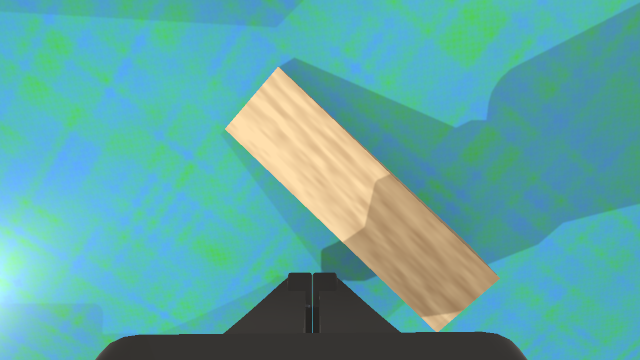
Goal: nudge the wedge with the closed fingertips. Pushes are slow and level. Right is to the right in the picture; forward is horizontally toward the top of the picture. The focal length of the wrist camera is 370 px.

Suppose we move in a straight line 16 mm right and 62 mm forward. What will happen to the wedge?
It slides, and turns clockwise by about 45° (seen from above).

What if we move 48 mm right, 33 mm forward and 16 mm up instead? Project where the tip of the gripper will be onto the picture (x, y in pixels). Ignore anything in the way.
(469, 219)

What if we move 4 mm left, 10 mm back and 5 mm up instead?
(300, 321)

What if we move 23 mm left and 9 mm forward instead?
(248, 268)
